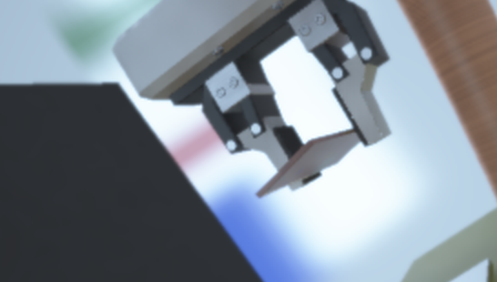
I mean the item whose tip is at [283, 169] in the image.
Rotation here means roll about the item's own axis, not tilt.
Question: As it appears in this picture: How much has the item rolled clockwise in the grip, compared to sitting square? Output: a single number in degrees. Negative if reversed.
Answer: -11
